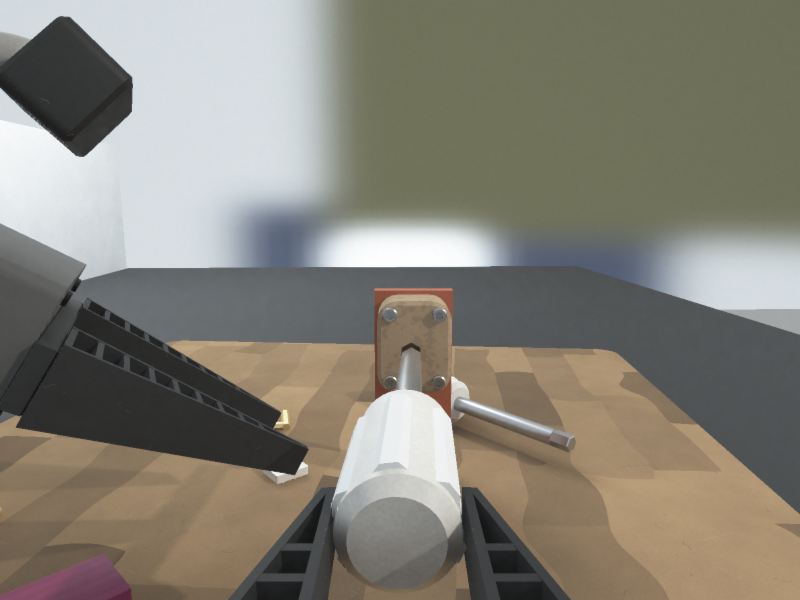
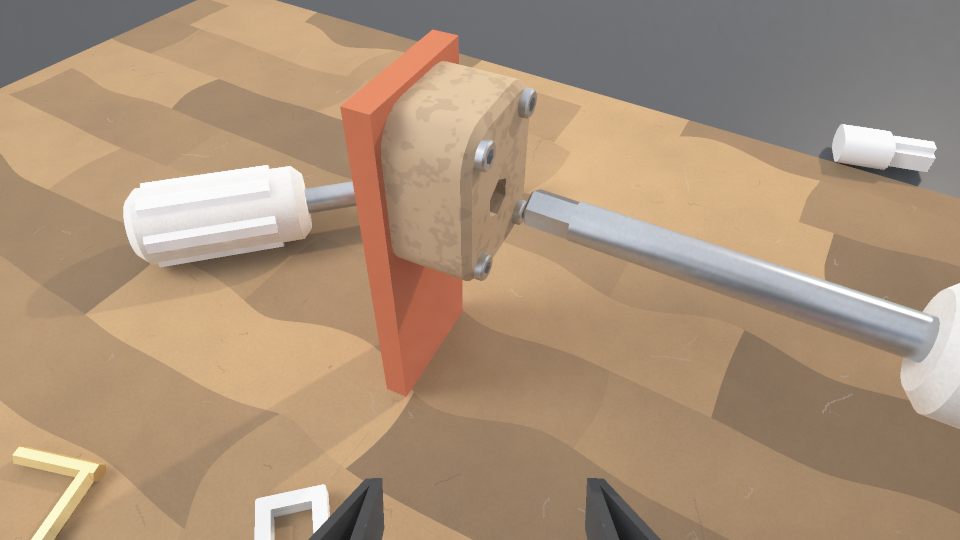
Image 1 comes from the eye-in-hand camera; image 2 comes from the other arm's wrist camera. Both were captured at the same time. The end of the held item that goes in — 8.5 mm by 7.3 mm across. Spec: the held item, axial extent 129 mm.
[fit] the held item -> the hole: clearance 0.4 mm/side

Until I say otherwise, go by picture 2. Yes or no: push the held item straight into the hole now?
Yes. It's lined up and straight, so push it straight in.
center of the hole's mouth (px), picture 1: [410, 353]
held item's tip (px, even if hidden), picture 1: [411, 357]
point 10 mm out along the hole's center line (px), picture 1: [411, 359]
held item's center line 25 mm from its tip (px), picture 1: [409, 375]
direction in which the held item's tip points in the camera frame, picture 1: [0.04, -0.17, 0.98]
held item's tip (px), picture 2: [530, 206]
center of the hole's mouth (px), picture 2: [497, 197]
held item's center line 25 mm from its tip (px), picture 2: [646, 245]
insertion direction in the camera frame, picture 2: [-0.91, -0.31, 0.29]
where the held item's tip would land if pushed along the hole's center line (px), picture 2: [498, 196]
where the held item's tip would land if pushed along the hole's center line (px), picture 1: [410, 352]
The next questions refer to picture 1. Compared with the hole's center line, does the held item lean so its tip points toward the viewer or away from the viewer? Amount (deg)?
0 degrees
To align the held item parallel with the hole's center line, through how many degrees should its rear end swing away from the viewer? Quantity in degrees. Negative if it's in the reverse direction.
0
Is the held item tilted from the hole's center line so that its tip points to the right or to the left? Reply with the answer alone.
right
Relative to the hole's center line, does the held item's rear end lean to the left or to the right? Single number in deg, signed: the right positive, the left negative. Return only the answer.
-3
